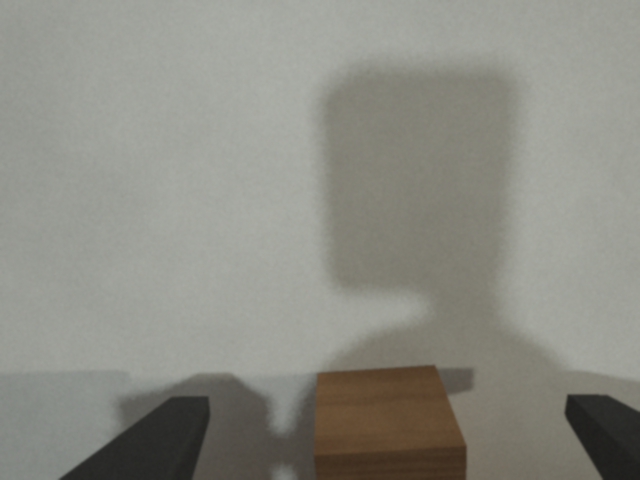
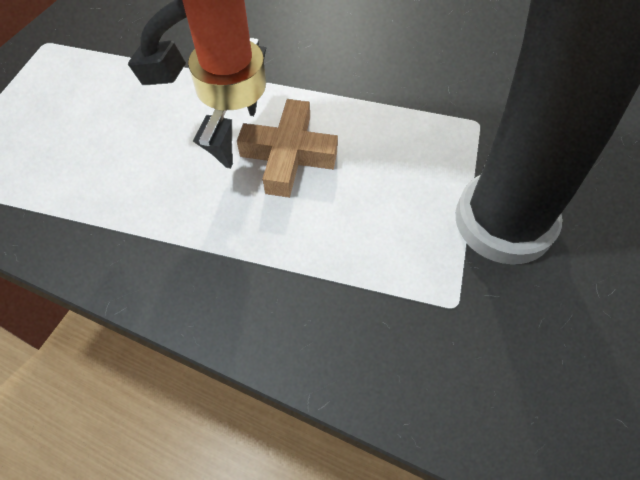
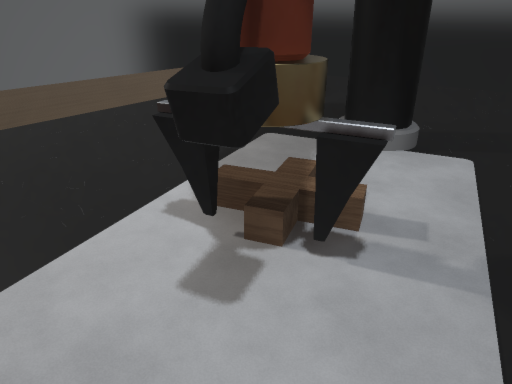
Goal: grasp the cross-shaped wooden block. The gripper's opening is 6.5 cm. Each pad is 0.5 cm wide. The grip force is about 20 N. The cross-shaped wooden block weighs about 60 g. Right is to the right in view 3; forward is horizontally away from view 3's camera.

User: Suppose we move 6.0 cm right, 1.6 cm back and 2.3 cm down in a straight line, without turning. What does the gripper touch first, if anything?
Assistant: The cross-shaped wooden block
